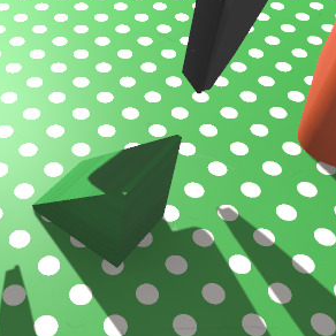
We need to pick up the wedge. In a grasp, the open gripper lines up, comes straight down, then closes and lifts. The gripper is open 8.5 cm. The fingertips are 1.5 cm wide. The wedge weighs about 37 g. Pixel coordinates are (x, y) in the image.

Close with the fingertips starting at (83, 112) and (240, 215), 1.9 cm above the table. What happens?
A finger catches its edge, and pushes it aside.
